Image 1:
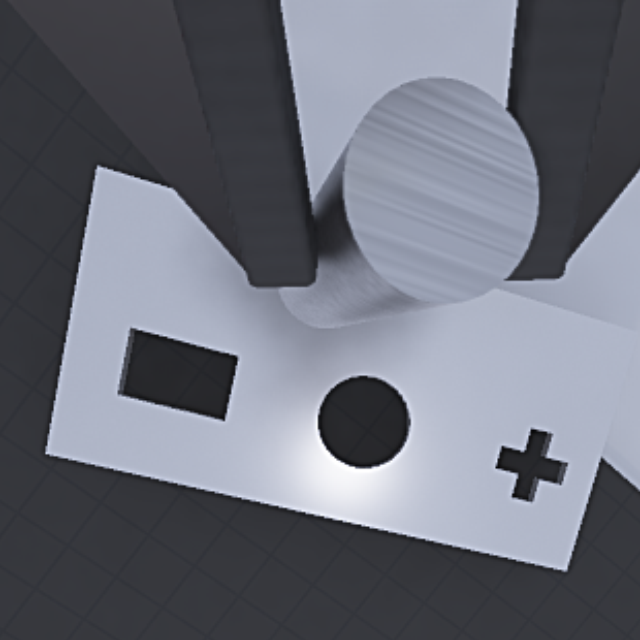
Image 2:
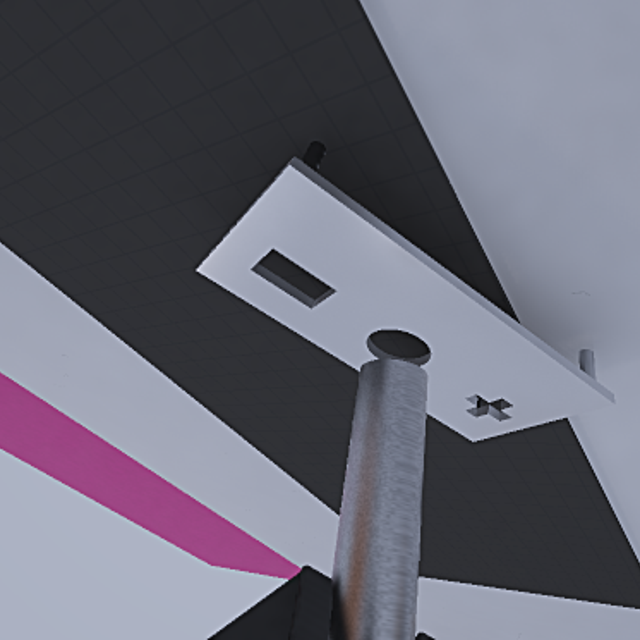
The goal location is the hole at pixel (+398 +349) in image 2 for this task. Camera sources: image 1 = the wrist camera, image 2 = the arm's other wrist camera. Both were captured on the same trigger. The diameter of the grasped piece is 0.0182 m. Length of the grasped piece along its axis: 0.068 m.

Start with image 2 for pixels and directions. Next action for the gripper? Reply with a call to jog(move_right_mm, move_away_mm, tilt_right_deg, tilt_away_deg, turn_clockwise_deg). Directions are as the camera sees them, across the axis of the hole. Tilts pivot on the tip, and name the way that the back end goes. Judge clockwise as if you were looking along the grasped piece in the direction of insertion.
jog(-0.3, 30.3, -7, -6, 0)
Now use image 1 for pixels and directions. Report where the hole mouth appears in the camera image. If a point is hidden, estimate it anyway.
[364, 422]
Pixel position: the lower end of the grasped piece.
[324, 279]
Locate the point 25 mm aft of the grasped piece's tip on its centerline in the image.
[349, 262]
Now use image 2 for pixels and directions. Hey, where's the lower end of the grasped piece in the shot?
[393, 373]
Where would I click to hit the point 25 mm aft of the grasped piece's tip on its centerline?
[384, 475]
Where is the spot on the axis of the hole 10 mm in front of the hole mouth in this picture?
[392, 374]
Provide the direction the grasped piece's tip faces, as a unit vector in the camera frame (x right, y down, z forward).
[0.12, -0.77, 0.62]
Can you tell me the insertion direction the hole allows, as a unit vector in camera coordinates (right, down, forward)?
[0.23, -0.68, 0.70]
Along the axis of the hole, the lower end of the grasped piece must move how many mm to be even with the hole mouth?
26.6 mm
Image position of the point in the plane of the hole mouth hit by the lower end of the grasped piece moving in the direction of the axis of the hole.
[410, 296]
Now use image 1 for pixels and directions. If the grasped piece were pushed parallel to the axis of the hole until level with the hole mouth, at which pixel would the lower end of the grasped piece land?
[323, 300]
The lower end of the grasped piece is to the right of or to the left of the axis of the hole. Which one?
left
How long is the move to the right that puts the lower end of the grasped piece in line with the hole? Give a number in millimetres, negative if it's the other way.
9.3
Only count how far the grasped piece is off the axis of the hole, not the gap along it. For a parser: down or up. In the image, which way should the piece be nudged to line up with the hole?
down
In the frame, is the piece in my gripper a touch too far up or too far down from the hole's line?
up
